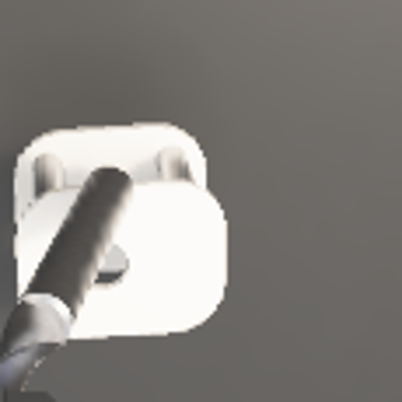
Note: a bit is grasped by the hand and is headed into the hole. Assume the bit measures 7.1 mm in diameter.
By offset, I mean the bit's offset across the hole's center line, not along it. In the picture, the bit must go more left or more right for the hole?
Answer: More left
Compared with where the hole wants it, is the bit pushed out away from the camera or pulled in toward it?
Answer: Pulled in
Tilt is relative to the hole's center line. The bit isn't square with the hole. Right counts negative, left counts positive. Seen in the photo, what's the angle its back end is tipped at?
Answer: 15°
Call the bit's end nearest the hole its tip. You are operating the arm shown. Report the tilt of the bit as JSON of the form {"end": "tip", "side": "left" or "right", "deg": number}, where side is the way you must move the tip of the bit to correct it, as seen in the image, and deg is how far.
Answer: {"end": "tip", "side": "left", "deg": 15}
